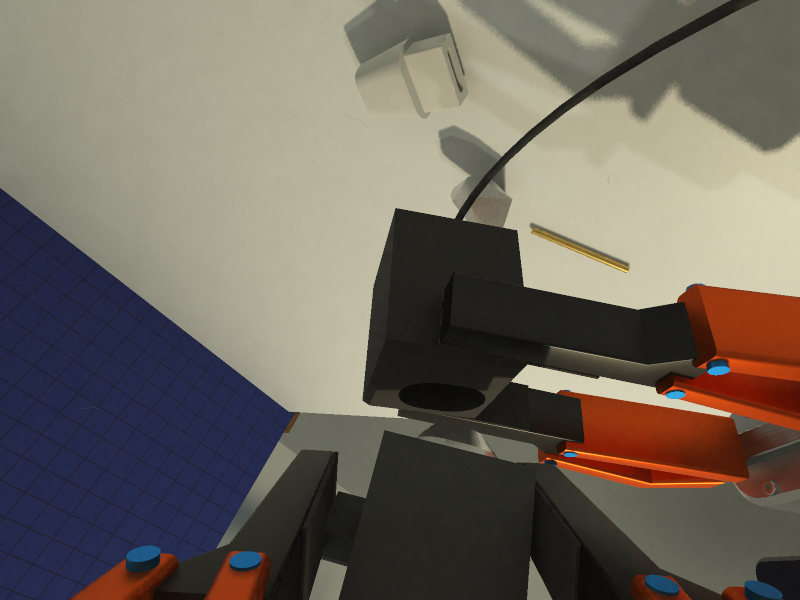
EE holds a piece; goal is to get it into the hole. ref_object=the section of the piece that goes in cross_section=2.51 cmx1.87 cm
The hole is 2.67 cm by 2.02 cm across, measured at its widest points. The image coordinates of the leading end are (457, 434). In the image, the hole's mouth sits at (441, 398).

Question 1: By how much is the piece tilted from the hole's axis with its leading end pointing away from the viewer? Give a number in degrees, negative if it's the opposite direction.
4

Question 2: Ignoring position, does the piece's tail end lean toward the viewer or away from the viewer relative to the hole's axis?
Toward

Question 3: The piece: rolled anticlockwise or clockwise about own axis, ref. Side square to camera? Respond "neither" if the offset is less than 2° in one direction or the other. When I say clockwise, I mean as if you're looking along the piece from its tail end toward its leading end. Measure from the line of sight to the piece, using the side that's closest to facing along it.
Clockwise

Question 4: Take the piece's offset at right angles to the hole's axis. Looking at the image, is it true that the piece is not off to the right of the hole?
No

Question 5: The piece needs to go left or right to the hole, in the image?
Left

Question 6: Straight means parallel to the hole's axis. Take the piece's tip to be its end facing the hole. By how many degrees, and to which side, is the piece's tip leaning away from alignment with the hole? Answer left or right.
11 degrees, right

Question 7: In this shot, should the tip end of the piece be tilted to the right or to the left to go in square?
It should be tilted to the left.

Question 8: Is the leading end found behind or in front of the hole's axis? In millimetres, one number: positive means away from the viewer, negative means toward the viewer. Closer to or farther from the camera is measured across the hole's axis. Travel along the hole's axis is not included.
-5

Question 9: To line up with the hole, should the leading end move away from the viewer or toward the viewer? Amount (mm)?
5 mm away

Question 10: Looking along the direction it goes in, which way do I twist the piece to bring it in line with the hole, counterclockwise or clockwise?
Twist it 10° clockwise.

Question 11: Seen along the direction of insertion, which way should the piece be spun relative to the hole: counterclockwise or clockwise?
It should be spun clockwise.

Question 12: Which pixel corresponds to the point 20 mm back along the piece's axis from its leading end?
(444, 507)

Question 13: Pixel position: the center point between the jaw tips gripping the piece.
(425, 487)

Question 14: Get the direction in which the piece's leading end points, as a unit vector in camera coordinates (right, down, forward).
[0.23, -0.78, 0.58]

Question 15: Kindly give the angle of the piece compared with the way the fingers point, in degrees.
54

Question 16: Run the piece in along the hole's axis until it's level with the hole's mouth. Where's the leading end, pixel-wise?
(456, 391)
